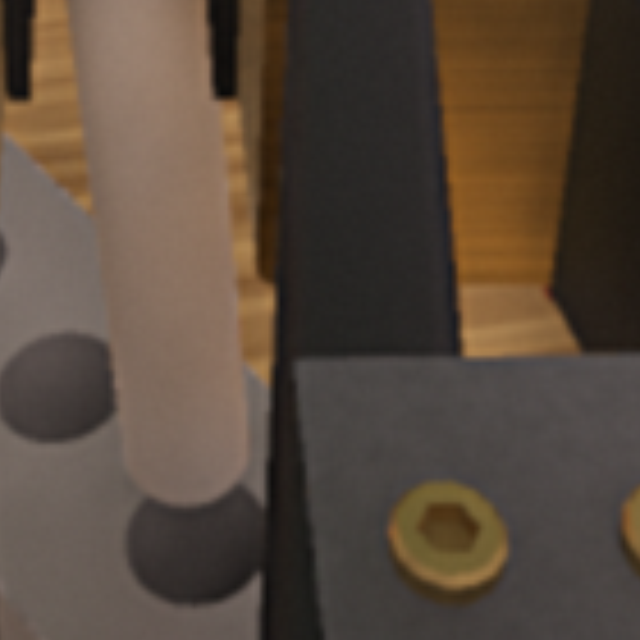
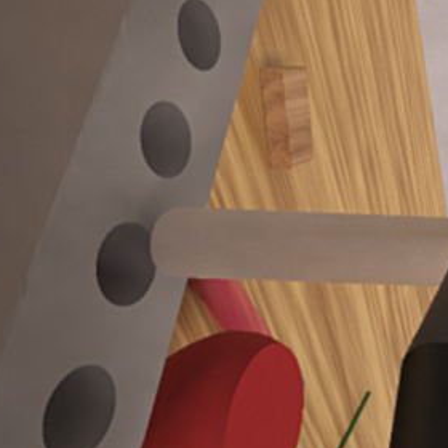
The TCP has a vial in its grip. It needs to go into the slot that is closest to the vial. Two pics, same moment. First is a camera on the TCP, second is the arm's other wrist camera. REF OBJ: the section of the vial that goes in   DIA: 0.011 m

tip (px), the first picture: (187, 455)
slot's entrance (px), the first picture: (197, 537)
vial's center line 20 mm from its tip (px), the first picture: (170, 291)
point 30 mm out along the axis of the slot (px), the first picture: (153, 285)
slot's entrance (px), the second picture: (128, 263)
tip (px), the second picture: (171, 241)
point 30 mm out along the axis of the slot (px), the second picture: (331, 263)
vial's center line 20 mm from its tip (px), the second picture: (301, 246)
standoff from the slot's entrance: 3 mm
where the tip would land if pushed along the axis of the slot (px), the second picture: (150, 241)
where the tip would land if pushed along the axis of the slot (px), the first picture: (192, 481)
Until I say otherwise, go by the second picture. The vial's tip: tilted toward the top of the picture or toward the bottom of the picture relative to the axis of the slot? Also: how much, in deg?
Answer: 2° up
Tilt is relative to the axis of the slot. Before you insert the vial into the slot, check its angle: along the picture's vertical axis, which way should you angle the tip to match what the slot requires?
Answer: Down
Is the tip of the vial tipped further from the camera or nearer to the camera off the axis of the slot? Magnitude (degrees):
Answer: 1° nearer
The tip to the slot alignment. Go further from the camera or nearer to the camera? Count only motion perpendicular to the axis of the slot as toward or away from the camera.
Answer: nearer
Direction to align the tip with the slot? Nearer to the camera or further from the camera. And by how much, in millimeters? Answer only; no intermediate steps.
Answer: 4 mm nearer
